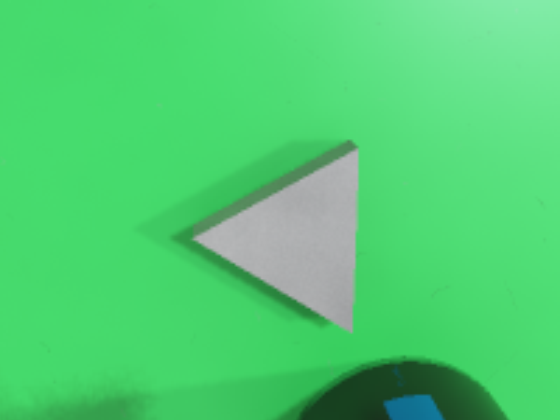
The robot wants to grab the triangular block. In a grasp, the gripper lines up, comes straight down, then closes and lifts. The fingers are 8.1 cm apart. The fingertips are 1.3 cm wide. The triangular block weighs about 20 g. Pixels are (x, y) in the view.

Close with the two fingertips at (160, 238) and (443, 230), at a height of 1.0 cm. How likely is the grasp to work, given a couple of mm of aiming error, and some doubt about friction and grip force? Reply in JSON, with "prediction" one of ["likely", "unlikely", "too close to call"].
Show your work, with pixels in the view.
Way in: clear.
The fingers overlap it by 0.9 cm from their tips.
Width at the pads: 4.5 cm
Once gripped, the pads press on it head-on.
Weight: about 20 g
Center of mass: (298, 234), 0.7 cm horizontally from the middle of where it's gripped
The pads can hold that.
Answer: {"prediction": "likely"}
